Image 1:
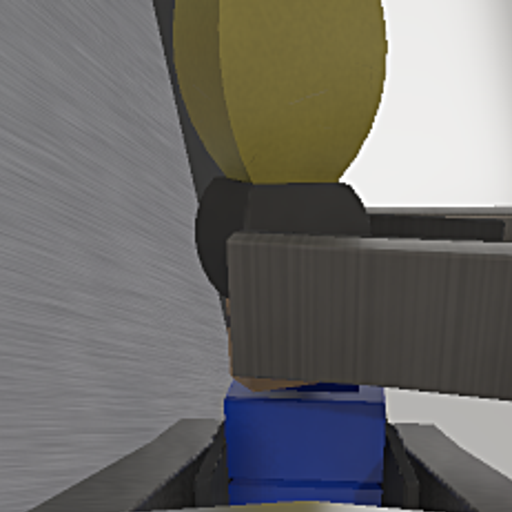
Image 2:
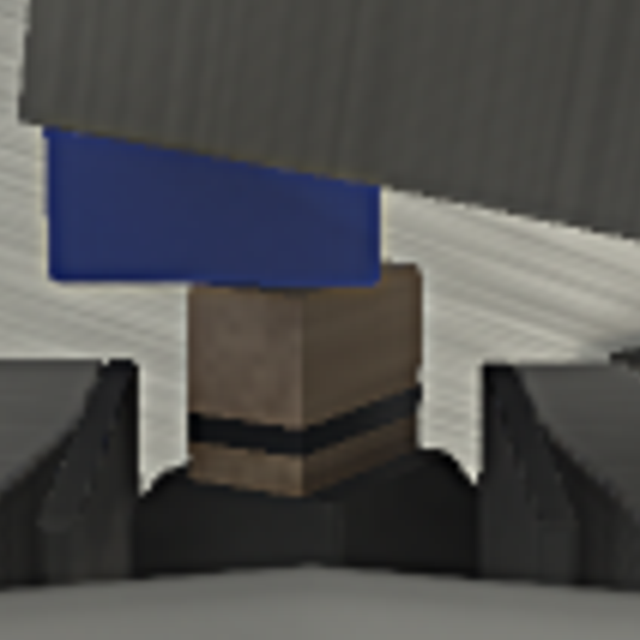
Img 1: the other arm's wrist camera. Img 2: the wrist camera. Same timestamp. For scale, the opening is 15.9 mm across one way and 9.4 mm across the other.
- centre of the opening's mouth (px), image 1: (308, 382)
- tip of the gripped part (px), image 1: (284, 379)
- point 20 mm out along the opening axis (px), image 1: (308, 247)
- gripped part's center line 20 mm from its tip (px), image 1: (282, 238)
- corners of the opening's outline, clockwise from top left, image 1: (260, 371), (359, 375), (359, 393), (254, 389)
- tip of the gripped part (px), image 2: (308, 273)
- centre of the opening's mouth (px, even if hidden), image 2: (223, 251)
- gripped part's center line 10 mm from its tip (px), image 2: (308, 434)
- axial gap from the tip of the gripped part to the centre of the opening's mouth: 1.8 mm
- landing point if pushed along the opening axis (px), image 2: (307, 243)
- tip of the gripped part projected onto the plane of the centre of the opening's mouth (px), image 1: (284, 391)

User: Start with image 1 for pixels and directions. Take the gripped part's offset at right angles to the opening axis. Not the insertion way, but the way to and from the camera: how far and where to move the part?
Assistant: 4.7 mm farther from the camera

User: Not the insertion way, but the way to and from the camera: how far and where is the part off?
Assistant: 4.7 mm too close to the camera

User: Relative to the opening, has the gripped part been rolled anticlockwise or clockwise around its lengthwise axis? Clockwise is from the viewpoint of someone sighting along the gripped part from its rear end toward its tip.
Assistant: anticlockwise

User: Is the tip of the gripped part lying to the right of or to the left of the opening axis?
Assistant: left

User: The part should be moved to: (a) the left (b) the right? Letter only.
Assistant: b

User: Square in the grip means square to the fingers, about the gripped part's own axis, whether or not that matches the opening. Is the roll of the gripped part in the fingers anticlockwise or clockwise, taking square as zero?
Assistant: anticlockwise

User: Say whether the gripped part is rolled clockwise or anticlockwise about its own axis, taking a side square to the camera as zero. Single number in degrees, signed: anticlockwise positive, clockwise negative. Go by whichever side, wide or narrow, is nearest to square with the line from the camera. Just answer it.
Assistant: 26
